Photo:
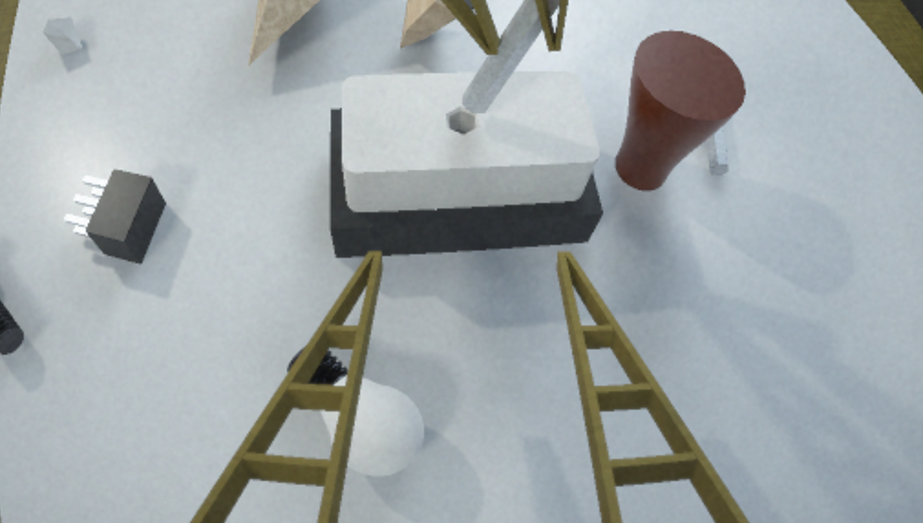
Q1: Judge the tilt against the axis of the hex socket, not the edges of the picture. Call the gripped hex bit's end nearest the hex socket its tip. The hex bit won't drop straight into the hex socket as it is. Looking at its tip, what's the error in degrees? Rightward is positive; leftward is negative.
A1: -20°
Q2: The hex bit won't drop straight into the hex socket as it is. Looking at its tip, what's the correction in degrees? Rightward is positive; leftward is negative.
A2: +20°
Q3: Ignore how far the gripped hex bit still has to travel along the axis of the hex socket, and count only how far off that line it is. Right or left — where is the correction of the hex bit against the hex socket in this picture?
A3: Left
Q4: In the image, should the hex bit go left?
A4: Yes
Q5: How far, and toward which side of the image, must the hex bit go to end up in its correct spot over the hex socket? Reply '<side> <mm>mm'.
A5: left 2.4mm
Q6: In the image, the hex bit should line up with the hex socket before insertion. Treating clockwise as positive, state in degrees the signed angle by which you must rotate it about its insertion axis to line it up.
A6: -14°
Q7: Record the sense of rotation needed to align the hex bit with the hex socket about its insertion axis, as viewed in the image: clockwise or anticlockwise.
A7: anticlockwise
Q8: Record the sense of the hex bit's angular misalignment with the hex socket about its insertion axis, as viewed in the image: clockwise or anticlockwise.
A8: clockwise
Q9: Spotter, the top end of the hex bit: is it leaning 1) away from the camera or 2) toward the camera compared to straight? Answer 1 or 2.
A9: 1
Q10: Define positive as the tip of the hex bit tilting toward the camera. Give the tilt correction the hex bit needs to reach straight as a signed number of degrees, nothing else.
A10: -10
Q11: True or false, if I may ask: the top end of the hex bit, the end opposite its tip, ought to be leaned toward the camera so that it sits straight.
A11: True
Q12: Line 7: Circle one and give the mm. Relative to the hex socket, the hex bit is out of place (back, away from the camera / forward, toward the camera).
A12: Back, away from the camera, 1.9 mm
